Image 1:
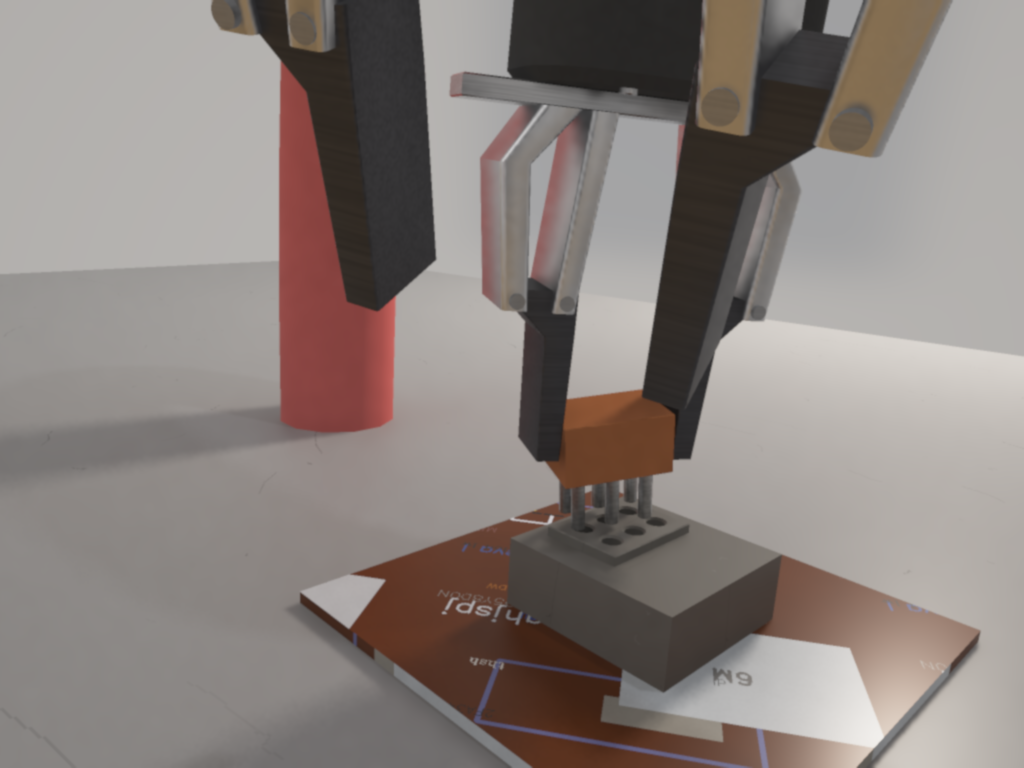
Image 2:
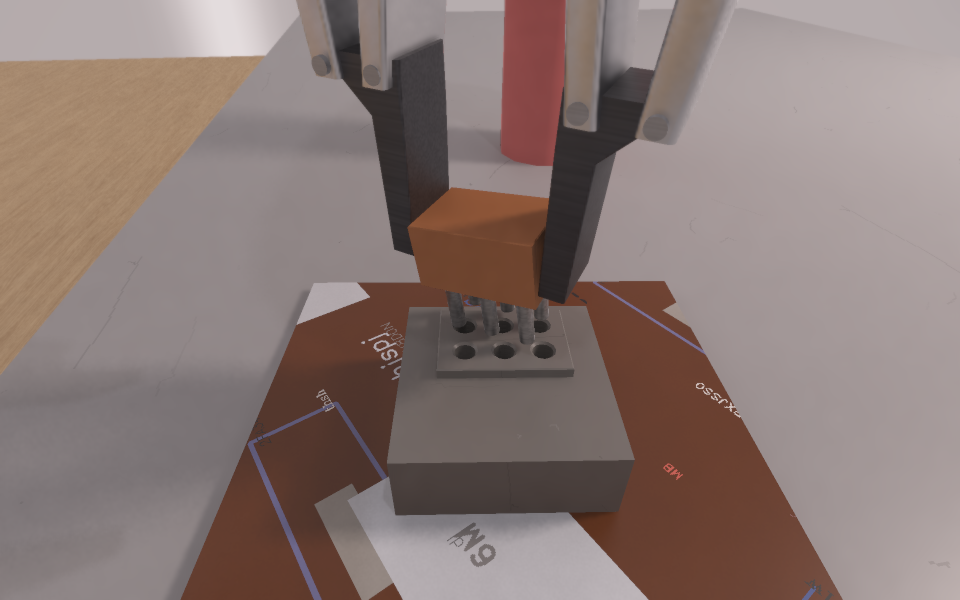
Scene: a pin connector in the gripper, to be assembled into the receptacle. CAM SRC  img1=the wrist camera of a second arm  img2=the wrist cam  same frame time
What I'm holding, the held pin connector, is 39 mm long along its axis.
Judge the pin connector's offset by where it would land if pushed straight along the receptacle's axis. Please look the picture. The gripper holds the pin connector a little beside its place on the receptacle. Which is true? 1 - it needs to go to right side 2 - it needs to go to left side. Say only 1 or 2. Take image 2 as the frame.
1
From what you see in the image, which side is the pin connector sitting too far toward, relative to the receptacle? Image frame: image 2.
The left
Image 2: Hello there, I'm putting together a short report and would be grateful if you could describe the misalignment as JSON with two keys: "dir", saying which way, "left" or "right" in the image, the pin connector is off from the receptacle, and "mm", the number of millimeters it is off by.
{"dir": "left", "mm": 1}
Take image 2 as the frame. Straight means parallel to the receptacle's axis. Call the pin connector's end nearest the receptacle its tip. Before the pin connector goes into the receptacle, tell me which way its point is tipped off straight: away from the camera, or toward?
Away
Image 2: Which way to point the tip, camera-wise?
Toward the camera.
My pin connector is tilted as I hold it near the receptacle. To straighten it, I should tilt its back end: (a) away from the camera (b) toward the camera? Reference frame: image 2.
a
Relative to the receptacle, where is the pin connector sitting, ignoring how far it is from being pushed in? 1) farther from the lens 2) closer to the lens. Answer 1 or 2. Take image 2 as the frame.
1
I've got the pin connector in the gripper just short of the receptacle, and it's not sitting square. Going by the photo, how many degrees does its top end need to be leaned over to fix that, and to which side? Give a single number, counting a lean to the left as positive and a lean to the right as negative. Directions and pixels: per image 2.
-7°
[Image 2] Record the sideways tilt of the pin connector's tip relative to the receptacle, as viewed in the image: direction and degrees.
Right, 7°
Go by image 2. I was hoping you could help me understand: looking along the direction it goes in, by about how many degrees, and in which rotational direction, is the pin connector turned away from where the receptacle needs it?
28° clockwise
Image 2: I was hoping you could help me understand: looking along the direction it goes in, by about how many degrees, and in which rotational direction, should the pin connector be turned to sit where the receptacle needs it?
28° counterclockwise
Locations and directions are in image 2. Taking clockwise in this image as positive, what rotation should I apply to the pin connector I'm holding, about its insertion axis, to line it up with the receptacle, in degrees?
-28°
